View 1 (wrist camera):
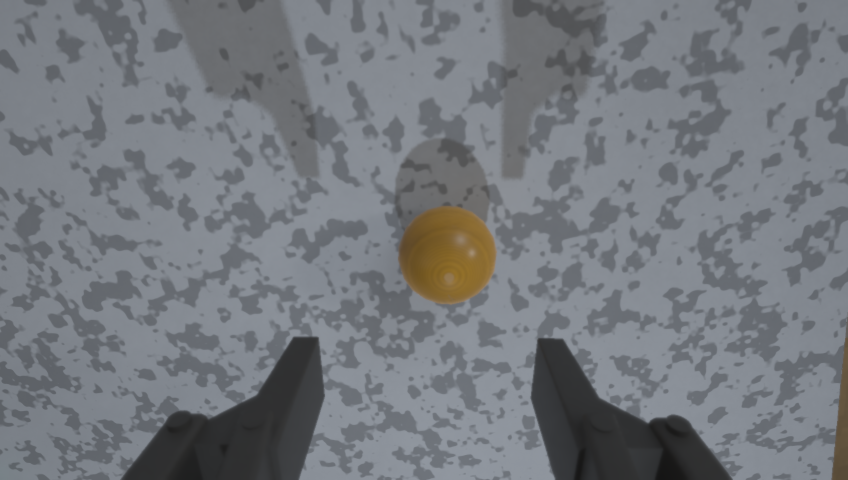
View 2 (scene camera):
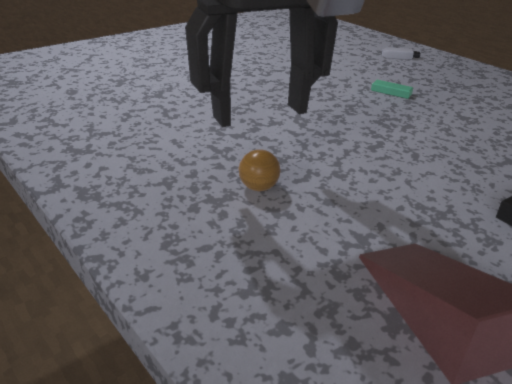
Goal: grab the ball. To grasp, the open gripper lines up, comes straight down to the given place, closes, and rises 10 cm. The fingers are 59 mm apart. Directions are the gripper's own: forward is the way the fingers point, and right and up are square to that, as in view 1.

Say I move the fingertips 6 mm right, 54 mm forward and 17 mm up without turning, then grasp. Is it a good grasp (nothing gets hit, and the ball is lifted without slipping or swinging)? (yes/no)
yes

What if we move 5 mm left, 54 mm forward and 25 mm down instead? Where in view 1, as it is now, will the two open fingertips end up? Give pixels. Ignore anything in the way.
(344, 332) and (488, 333)

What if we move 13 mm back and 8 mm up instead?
(307, 376) and (548, 378)

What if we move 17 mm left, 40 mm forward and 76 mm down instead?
(318, 452) and (456, 453)

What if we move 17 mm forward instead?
(334, 332) and (521, 333)

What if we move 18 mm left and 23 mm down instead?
(268, 431) and (465, 433)
